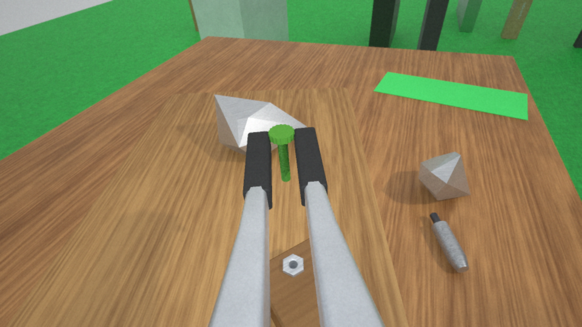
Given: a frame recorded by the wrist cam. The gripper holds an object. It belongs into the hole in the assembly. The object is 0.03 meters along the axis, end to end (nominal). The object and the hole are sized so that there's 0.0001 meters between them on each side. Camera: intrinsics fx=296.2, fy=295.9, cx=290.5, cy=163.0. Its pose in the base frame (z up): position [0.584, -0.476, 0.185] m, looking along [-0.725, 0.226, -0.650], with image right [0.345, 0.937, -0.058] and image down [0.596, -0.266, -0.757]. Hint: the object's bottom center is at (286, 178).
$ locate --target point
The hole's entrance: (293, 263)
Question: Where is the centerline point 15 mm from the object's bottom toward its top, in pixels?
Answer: (283, 156)
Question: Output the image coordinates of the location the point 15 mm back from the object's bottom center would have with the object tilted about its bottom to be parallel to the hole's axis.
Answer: (284, 156)
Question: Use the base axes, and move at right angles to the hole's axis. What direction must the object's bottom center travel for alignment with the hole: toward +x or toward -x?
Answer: +x
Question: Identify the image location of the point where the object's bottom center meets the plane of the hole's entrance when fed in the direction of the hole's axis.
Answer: (291, 236)
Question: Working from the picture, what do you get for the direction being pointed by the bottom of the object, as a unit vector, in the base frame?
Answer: [0.00, 0.01, -1.00]
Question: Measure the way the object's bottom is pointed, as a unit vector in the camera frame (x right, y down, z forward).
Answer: [0.06, 0.76, 0.65]
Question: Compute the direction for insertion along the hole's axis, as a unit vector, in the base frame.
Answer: [0.00, 0.00, -1.00]
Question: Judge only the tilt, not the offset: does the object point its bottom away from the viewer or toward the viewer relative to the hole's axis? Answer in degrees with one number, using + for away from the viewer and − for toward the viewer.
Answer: 0
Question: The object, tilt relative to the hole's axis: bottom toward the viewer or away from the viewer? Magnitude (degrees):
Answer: 0 degrees
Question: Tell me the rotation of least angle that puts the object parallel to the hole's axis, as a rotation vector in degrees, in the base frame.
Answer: [0, 0, 0]
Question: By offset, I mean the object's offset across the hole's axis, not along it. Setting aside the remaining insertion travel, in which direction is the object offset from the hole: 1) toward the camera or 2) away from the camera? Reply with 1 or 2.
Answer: 2
